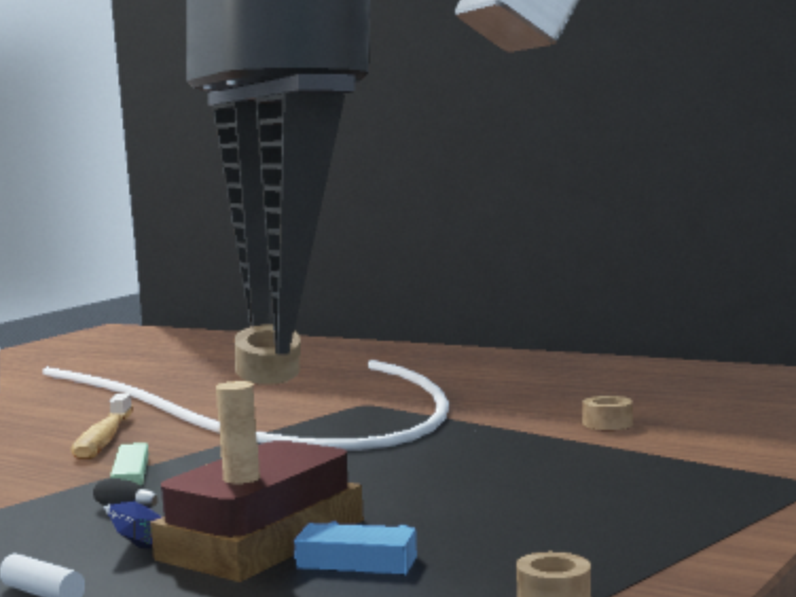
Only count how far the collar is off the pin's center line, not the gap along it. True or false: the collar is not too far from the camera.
True

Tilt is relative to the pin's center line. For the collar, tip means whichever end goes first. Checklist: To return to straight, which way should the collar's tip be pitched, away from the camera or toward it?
The tip should be pitched 17° toward the camera.

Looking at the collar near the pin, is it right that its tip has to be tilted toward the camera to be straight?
Yes

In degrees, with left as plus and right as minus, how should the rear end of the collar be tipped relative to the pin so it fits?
+3°

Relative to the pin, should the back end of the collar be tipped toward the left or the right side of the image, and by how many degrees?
Toward the left side, 3 degrees

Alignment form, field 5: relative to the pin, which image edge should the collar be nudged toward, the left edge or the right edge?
Left edge
